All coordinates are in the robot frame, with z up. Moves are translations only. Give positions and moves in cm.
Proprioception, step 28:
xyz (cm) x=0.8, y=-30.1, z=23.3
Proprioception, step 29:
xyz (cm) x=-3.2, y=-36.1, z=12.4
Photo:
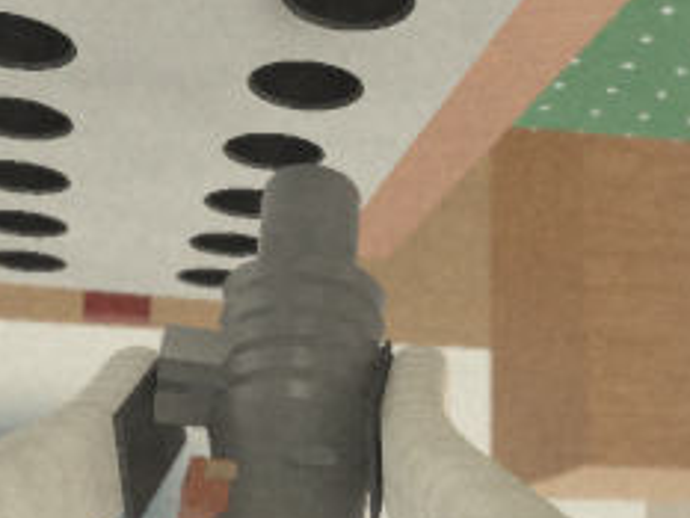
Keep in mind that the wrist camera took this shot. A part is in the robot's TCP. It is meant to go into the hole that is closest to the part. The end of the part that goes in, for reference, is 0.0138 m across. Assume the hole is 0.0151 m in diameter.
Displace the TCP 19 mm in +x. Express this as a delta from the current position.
x=1.9, y=0.0, z=0.0
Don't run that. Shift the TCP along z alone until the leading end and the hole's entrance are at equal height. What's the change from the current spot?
x=0.0, y=0.0, z=-1.5
